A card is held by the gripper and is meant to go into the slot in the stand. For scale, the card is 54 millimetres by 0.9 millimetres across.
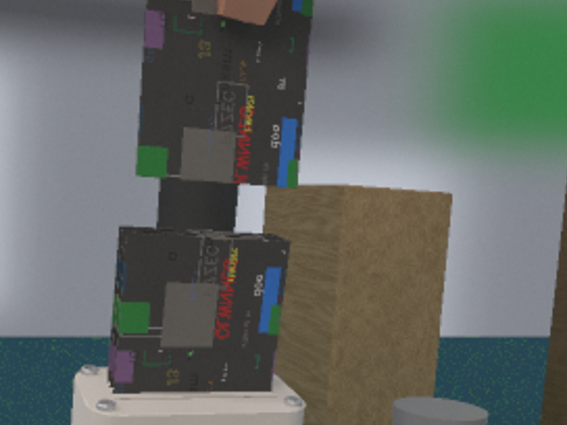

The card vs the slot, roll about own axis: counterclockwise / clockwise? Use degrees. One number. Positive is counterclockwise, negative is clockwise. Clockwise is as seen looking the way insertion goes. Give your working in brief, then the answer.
Across its tip, its midline runs from (140, 176) to (292, 188)
Matched to the slot, that would run from (139, 176) to (294, 188)
So it's rolled about 2° counterclockwise
=> 2

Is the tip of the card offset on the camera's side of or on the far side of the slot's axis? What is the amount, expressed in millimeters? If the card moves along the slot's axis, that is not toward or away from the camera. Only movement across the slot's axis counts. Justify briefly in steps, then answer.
Tip at (219, 182), slot at (199, 397)
Gap along the axis ≈ 68.2 mm
Pushed straight in, it lands at (197, 386)
Its miss has a component of 9.9 px away from the camera
Scale that way ≈ 1.08 px/mm
Offset = 9.9 / 1.08 = 9.2 mm
=> Far side, 9.2 mm

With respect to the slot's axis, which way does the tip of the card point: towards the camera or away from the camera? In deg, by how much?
Towards, 6°

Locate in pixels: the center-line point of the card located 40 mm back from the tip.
(229, 51)

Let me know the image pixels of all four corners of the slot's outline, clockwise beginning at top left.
(117, 397), (274, 395), (275, 396), (118, 399)

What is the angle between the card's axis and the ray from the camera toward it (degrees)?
90°

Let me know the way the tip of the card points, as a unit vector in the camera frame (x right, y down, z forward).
[-0.08, 0.99, 0.14]

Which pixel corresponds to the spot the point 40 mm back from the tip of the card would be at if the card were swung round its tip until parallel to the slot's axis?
(233, 50)
